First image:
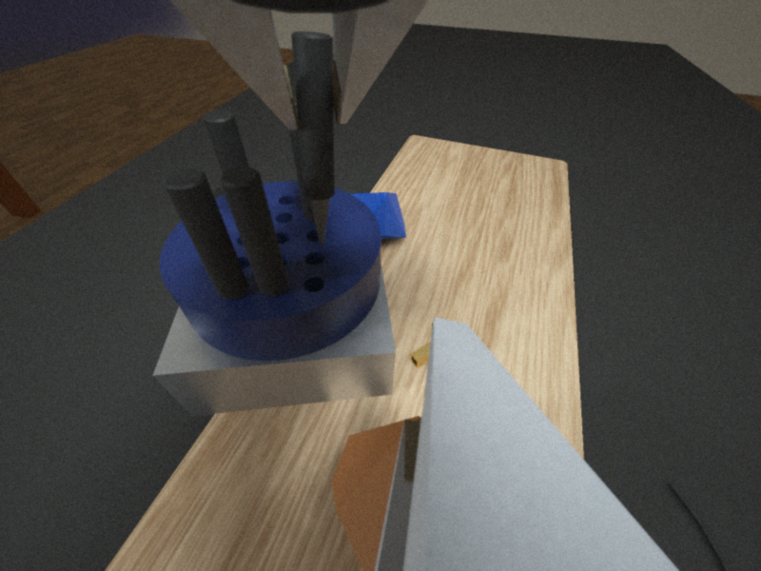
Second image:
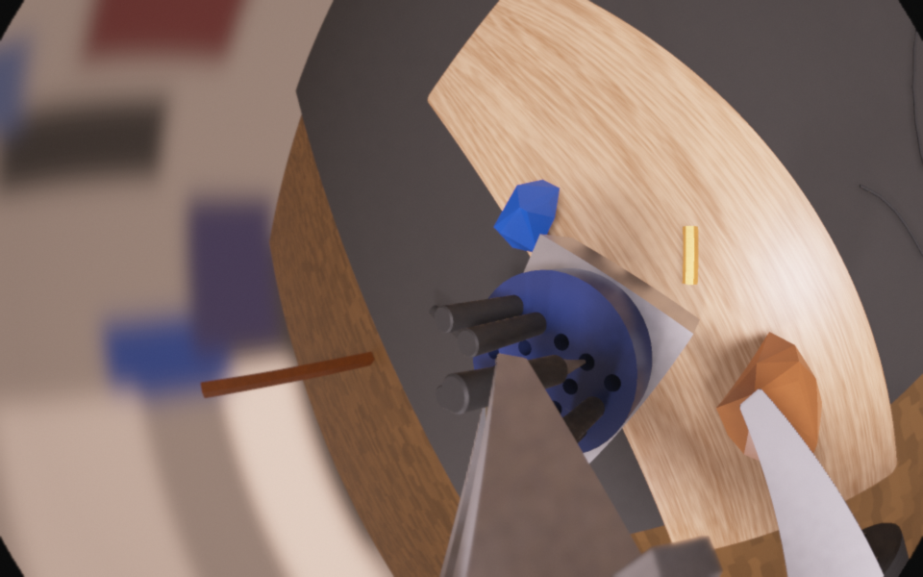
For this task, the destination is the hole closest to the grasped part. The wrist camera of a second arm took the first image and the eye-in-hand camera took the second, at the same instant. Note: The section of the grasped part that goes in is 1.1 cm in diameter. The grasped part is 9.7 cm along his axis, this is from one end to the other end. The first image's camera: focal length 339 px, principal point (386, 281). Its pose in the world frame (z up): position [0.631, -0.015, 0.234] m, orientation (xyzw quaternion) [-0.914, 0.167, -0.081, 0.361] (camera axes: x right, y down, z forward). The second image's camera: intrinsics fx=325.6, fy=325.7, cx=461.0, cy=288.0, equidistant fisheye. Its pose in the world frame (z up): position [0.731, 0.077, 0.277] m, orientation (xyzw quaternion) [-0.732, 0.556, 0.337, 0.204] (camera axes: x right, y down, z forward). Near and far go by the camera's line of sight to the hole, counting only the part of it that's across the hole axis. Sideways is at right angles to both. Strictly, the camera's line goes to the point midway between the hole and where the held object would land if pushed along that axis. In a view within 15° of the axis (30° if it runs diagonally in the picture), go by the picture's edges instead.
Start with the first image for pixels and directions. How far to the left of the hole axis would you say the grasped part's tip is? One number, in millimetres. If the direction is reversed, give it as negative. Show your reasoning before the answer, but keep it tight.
Leading end at (321, 243), hole at (315, 258)
Gap along the axis ≈ 11.8 mm
Pushed straight in, it lands at (324, 259)
Its miss has a component of 8.9 px to the right
Scale that way ≈ 1.71 px/mm
Offset = 8.9 / 1.71 = 5.2 mm
Answer: -5.2

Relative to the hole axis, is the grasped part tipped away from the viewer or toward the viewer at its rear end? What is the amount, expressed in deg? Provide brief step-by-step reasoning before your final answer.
If it were straight, the grasped part would be seen about 50° from end-on
It's seen about 57° from end-on
Its rear end leans 57 - 50 = 7° away from the viewer, so its leading end points toward the viewer
Answer: 7° away

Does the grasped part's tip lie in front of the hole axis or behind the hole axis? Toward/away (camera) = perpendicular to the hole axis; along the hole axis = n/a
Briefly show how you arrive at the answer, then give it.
The first image: leading end at (321, 243), hole at (315, 258)
The second image: leading end at (584, 361), hole at (586, 362)
Let g be the gap along the axis, d the offset away from the first image's camera, and s the offset to the right in the first image
s ≈ 5.2 mm
In the first image it looks 7.6 mm out along the axis: 0.74 g + 0.67 d - 0.01 s = 7.6
In the second image it looks -1.1 mm across the axis (down is positive): -0.88 d - 0.48 s = -1.1
Solving: g = 11.8 mm, d = -1.6 mm
Answer: In front

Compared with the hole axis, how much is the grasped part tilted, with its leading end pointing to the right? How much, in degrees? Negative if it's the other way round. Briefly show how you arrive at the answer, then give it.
Leading end at (321, 243)
50 mm back along its center line: (317, 155)
If it were straight, that would be at (310, 160)
The difference has a component of 8.5 px to the right
At about 2.16 px/mm, that's 8.5 / 2.16 = 3.9 mm
Its rear end leans asin(3.9 / 50) = 4° that way, so its leading end points to the left
Answer: -4

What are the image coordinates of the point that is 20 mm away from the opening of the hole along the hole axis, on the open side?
(310, 231)

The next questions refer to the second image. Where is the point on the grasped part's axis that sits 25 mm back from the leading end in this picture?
(561, 368)

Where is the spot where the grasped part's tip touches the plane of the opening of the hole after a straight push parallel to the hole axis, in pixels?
(592, 356)

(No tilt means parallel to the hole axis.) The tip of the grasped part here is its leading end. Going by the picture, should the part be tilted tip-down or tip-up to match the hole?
tip-up

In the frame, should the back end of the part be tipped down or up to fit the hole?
down

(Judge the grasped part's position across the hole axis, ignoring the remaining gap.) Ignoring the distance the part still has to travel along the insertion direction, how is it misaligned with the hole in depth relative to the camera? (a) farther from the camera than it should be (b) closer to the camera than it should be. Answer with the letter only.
b

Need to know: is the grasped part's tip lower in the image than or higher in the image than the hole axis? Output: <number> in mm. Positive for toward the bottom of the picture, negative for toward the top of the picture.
-1.1

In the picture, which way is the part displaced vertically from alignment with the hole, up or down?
Up
